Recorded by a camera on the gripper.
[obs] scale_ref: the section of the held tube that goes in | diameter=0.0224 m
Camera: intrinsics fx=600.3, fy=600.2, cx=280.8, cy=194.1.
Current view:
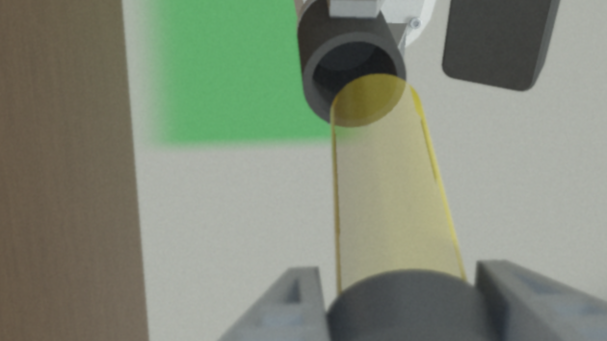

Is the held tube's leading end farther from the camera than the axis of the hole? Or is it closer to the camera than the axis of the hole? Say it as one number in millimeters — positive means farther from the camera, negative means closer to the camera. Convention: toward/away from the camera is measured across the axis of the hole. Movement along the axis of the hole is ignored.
-1.9
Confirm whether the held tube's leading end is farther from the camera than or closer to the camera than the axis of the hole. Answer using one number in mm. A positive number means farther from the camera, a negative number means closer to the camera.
-1.9
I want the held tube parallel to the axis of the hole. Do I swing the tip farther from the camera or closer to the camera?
Farther
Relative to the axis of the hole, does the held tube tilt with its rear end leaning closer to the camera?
No
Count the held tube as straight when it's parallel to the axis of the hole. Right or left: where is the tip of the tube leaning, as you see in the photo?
right
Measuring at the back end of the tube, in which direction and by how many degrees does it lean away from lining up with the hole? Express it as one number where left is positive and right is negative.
+4.6°
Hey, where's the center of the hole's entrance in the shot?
[354, 82]
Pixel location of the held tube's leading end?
[375, 112]
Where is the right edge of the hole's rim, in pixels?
[396, 69]
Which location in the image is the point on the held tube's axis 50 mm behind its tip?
[396, 258]
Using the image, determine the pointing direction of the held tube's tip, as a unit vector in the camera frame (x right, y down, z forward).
[0.04, -0.64, 0.77]
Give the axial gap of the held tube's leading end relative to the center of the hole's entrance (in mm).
22.7 mm
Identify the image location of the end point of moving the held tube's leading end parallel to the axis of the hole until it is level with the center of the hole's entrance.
[363, 72]
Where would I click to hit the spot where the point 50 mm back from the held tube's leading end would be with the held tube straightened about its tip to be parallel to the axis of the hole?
[417, 247]
